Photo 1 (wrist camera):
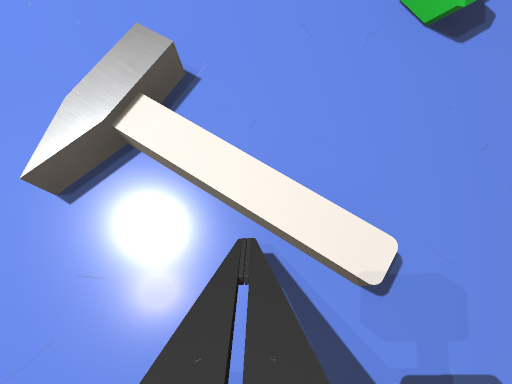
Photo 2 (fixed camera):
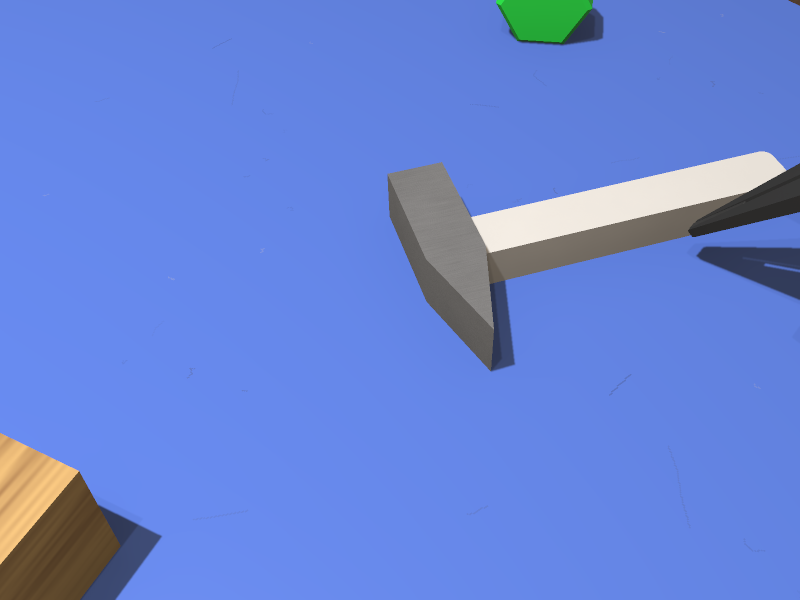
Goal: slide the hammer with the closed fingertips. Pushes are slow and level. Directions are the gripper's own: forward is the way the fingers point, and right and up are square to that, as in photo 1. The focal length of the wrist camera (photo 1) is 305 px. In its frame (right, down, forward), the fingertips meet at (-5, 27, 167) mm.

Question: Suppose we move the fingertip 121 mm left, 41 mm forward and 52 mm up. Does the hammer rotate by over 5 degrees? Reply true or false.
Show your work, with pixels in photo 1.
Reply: The push goes from (247, 241) to (54, 139).
In photo 1, it goes mostly left.
The center of mass is at (127, 107). Projected to the push's height, it's at (123, 101).
The push's line passes below the center of mass.
Pushing left, below the center of mass, turns it clockwise.
Answer: true
